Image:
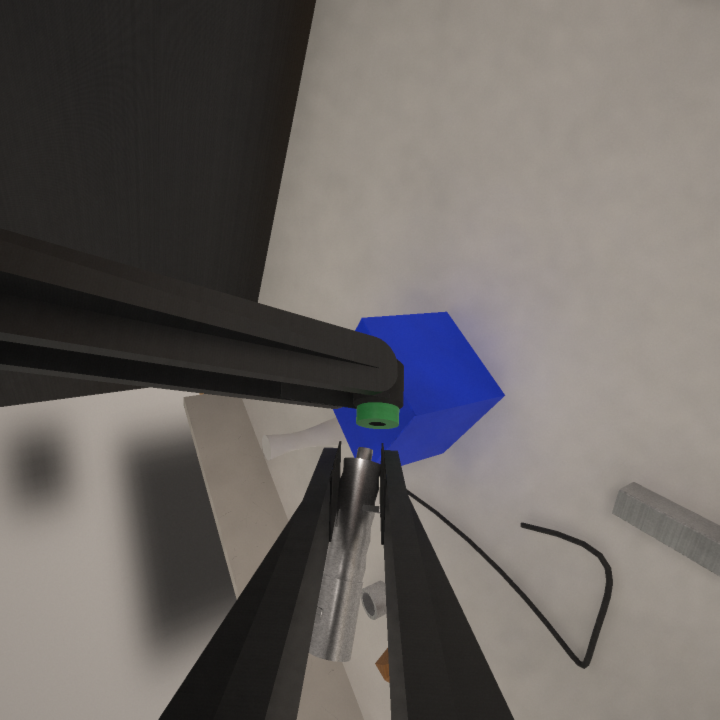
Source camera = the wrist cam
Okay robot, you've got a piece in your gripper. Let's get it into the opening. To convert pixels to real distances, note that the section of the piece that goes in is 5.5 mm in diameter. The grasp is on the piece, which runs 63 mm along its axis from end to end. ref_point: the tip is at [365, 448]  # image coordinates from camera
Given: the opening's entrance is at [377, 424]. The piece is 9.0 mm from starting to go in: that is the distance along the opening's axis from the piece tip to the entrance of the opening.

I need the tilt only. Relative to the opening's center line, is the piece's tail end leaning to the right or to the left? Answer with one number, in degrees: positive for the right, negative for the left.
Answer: -7
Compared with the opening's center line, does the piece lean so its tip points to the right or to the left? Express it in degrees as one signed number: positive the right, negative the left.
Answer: 7
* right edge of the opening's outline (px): [386, 424]
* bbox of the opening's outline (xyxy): [368, 421, 386, 426]
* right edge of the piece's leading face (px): [373, 450]
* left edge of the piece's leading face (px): [358, 447]
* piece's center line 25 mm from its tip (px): [352, 522]
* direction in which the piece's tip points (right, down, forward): [0.19, -0.91, 0.37]
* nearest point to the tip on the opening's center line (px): [376, 449]
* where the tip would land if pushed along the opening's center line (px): [366, 424]
